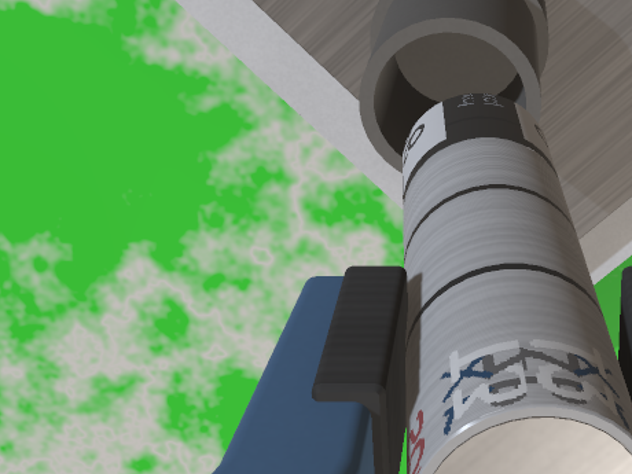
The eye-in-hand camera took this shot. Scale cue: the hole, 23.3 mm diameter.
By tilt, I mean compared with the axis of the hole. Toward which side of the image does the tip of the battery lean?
Left
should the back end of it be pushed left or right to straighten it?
left
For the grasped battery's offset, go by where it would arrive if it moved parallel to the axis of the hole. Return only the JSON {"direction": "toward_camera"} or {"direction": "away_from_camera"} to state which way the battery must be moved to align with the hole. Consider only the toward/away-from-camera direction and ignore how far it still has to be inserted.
{"direction": "toward_camera"}
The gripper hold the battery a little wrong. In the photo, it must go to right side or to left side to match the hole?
Left side
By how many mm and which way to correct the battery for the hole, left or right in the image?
4.7 mm left
